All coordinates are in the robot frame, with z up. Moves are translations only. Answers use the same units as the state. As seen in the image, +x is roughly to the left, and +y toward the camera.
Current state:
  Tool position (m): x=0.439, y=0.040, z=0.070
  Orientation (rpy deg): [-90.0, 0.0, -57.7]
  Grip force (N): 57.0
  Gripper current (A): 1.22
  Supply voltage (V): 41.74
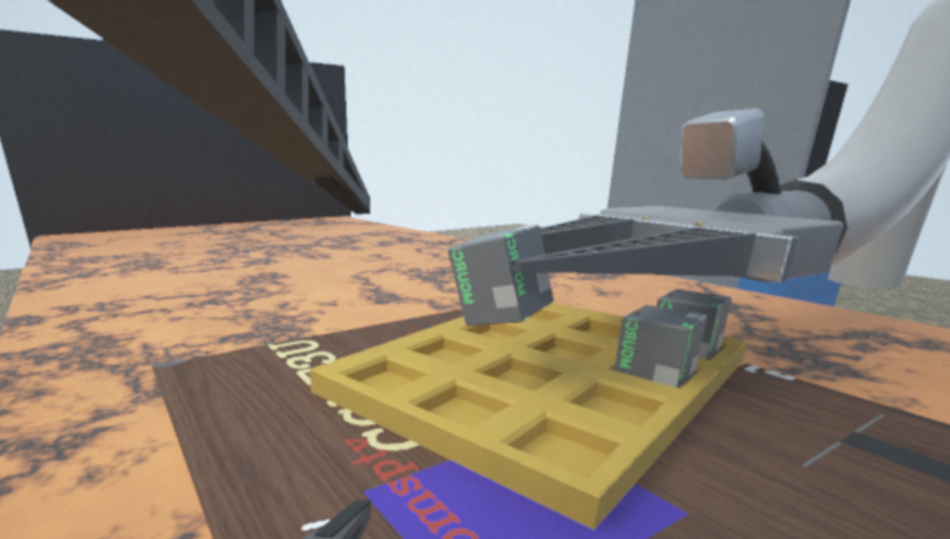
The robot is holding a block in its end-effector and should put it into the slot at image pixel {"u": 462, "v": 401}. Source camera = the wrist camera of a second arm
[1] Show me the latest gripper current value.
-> 1.22 A
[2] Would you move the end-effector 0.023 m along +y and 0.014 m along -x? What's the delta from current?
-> x=-0.014, y=0.023, z=0.000
